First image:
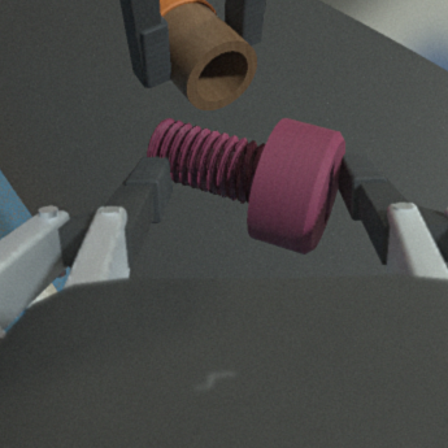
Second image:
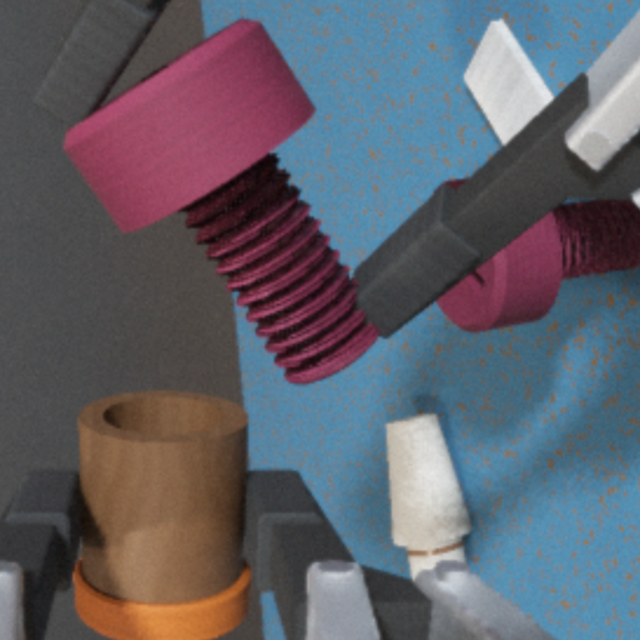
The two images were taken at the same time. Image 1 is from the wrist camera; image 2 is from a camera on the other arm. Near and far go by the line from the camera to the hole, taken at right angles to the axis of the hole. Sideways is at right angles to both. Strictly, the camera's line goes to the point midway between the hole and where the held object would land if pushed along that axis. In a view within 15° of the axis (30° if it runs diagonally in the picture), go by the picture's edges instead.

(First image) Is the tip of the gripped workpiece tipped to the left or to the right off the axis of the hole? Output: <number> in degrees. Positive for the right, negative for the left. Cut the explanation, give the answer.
-31.4
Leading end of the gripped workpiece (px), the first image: [160, 146]
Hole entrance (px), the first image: [223, 76]
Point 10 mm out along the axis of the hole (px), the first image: [239, 93]
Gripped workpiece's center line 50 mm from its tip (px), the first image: [307, 189]
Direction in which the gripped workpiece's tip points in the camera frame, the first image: [-0.92, -0.26, 0.28]
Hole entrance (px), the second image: [163, 414]
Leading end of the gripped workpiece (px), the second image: [334, 353]
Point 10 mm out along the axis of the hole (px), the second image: [164, 356]
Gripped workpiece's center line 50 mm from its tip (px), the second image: [177, 107]
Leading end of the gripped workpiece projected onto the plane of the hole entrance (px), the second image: [331, 400]
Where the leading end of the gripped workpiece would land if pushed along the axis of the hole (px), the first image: [148, 131]

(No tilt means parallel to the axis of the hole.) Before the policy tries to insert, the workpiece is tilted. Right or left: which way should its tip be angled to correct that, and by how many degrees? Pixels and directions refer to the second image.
Left, 33.4 degrees

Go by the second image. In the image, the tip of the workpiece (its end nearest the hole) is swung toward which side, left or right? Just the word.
right
